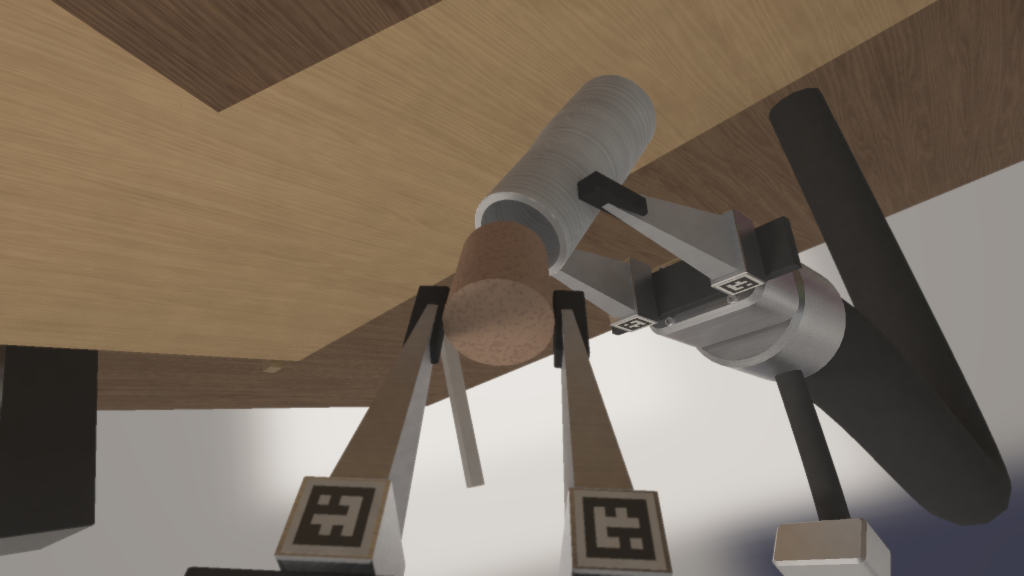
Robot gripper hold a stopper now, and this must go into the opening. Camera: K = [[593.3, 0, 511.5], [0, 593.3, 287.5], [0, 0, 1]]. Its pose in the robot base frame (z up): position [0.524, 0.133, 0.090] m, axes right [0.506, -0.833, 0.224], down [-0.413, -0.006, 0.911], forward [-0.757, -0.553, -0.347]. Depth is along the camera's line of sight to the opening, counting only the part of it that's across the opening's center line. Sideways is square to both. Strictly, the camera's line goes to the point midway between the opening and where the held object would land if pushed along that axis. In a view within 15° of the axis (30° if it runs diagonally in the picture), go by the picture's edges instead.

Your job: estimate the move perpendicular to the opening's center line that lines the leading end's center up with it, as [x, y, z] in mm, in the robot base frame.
[-2.9, 0.0, 0.0]
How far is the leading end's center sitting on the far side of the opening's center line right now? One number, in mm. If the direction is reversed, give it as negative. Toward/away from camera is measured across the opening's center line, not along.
-3
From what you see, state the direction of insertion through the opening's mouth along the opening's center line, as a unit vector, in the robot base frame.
[0.00, -0.73, -0.69]
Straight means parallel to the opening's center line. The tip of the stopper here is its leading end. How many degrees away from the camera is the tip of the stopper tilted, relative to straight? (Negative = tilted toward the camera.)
20°
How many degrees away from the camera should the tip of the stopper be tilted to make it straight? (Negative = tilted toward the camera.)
-20°
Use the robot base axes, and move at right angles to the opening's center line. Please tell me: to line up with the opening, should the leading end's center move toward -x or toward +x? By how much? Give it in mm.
3 mm -x
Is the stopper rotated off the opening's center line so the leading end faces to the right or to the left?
left
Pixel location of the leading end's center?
(504, 258)
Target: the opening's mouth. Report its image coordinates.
(519, 237)
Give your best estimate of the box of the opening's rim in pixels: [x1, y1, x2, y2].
[481, 199, 559, 272]
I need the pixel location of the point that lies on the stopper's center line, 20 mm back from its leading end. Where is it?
(501, 293)
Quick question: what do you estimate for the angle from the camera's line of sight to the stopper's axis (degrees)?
33
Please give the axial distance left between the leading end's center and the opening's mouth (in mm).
15
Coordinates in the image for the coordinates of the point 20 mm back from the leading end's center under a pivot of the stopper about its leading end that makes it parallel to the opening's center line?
(475, 295)
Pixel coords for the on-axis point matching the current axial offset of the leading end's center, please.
(500, 262)
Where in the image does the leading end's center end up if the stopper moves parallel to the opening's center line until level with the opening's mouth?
(523, 233)
